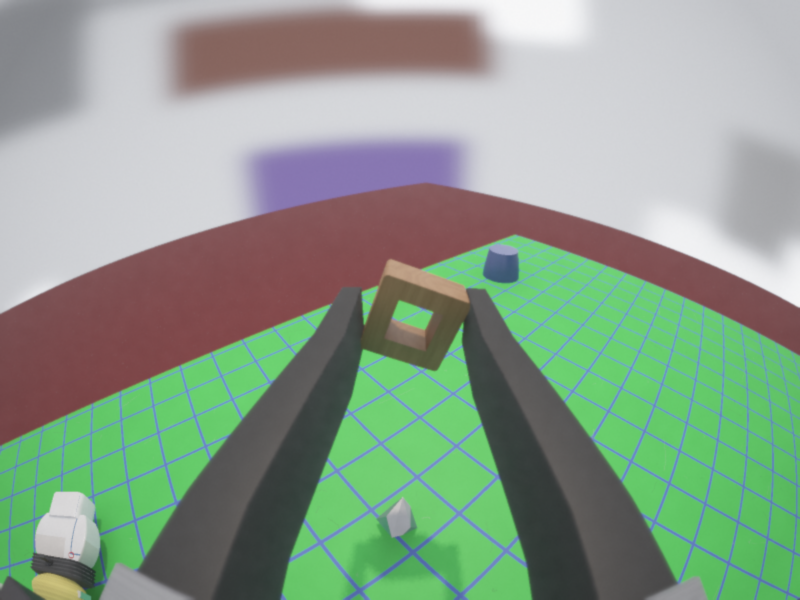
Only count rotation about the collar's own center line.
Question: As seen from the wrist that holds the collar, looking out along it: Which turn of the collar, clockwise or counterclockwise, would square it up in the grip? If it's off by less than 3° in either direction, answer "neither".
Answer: Counterclockwise
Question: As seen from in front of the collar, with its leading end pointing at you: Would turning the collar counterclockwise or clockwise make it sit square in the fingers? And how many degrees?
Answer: 20.1° clockwise
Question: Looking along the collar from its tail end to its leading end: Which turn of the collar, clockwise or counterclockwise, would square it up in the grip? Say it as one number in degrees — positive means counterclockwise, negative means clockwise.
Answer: 20.1
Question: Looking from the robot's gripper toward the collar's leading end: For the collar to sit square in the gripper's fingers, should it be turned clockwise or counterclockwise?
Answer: Counterclockwise
